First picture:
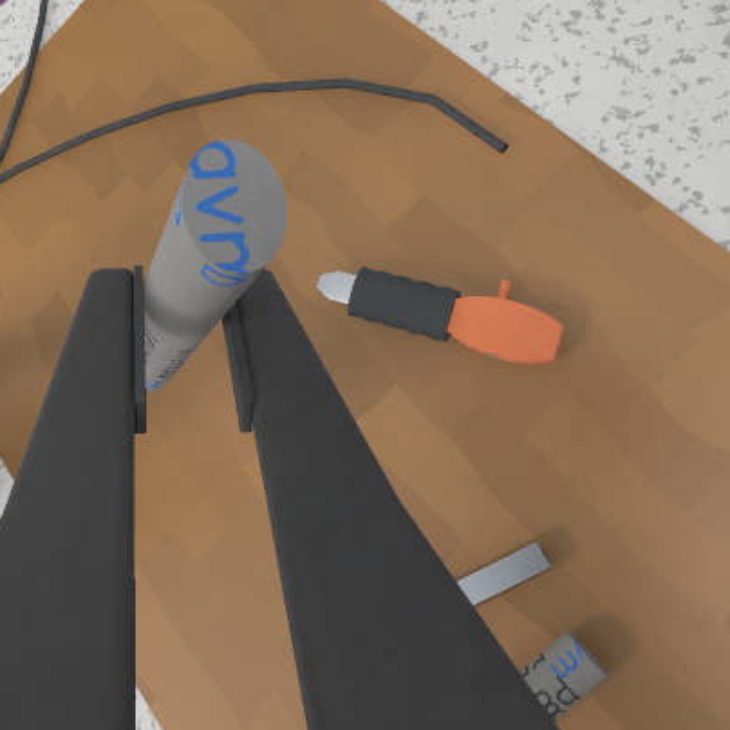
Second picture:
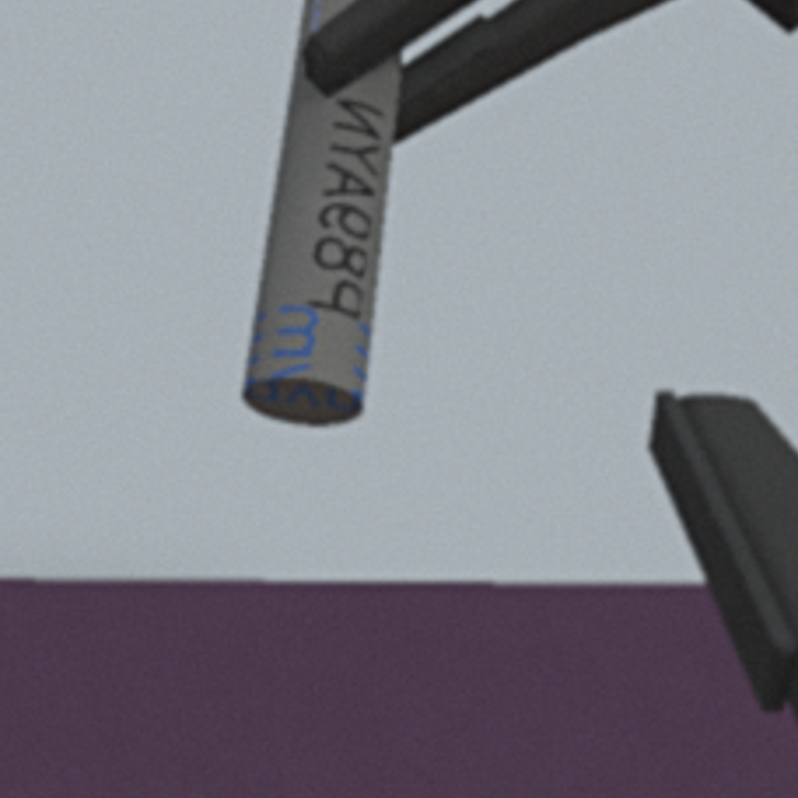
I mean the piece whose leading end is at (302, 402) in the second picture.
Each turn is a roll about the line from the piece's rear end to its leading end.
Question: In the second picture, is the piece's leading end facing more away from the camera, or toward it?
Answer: toward
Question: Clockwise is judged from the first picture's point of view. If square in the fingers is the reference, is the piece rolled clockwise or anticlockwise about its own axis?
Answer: anticlockwise
